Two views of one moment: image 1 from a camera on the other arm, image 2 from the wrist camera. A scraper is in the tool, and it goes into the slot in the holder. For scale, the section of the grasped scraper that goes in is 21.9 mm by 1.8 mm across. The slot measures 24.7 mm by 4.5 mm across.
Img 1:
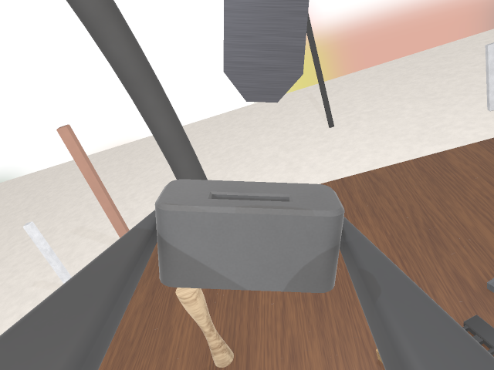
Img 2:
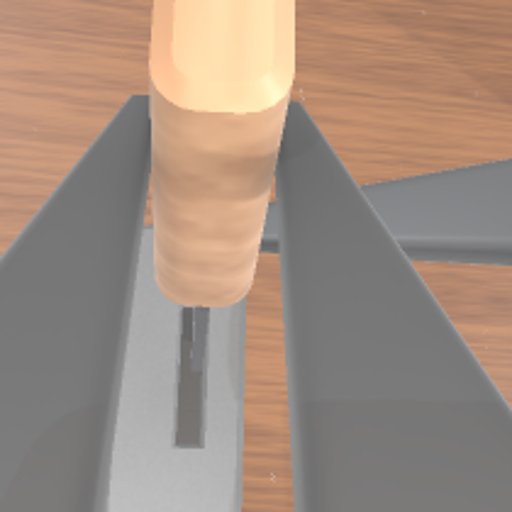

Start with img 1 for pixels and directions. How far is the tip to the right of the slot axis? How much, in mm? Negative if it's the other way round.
+2
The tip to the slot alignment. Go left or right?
Left
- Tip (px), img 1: (261, 101)
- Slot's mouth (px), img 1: (250, 196)
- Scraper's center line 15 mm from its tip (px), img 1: (264, 45)
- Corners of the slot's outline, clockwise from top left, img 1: (212, 192), (289, 195), (290, 200), (210, 197)
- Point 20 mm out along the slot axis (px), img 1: (252, 134)
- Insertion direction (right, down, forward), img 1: [-0.03, 0.93, 0.36]
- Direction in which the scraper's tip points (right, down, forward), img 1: [-0.03, 0.93, 0.36]
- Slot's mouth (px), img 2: (191, 373)
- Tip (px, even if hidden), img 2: (198, 315)
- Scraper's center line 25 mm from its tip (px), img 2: (202, 265)
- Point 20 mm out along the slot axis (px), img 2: (193, 344)
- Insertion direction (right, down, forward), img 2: [-0.04, 0.51, 0.86]
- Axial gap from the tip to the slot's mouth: 30 mm
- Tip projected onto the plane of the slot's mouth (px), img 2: (194, 361)
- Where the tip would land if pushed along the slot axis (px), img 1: (257, 197)
